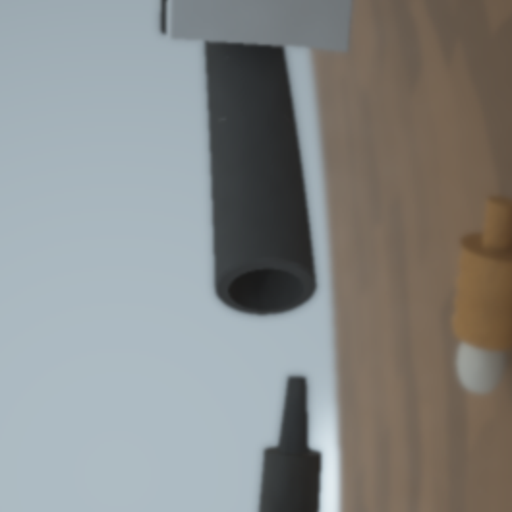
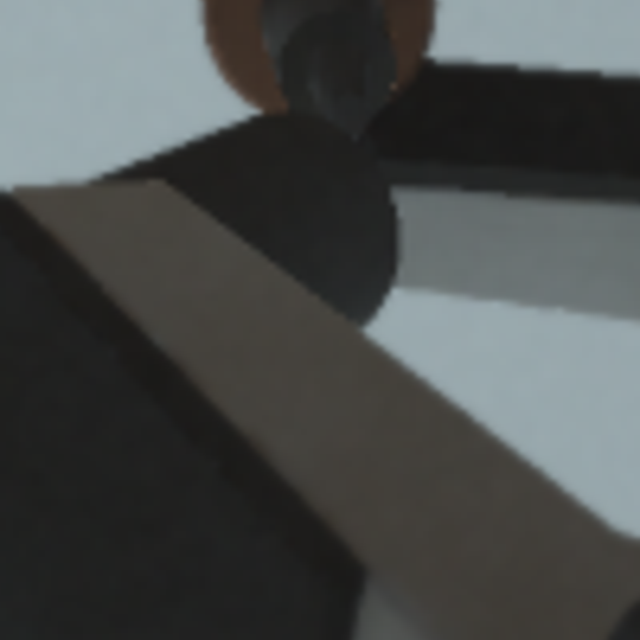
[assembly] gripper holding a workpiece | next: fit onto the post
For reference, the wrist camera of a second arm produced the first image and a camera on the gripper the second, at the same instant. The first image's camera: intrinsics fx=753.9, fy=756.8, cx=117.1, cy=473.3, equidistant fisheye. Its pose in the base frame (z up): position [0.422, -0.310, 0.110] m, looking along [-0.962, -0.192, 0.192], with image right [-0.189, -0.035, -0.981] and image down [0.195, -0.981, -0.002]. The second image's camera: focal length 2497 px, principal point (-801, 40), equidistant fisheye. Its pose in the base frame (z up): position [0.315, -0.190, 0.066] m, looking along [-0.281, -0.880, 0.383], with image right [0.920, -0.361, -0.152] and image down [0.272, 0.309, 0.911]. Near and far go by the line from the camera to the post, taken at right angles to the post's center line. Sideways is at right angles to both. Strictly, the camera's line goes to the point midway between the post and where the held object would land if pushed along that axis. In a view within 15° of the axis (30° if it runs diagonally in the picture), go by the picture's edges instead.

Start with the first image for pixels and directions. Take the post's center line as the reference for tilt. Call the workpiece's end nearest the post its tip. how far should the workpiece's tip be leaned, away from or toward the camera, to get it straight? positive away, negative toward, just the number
+30°

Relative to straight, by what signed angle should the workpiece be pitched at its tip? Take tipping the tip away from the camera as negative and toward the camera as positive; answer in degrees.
-30°

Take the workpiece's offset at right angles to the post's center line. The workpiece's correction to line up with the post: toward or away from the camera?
Toward

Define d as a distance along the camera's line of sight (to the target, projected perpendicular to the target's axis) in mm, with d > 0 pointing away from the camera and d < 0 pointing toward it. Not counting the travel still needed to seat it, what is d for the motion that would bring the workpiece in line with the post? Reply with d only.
-2.3

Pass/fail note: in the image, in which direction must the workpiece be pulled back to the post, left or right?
Right

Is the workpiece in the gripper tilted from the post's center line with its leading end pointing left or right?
right

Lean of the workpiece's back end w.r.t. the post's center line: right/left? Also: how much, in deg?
left, 5 deg
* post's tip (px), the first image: (297, 375)
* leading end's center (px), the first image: (266, 290)
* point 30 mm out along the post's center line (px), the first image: (302, 111)
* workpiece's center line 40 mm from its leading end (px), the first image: (246, 63)
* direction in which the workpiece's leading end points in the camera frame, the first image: [-0.04, 0.94, -0.33]
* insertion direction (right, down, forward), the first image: [-0.02, 0.98, 0.20]
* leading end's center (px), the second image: (295, 229)
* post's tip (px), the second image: (349, 114)
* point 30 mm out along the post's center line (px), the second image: (406, 326)
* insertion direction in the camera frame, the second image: [0.35, -0.26, 0.90]
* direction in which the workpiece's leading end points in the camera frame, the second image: [0.78, -0.15, 0.61]
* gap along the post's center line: 9.5 mm
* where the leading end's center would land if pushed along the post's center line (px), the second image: (284, 170)
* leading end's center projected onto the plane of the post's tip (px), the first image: (263, 372)

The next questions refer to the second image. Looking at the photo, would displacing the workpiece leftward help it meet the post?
No

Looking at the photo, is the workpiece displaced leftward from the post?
Yes
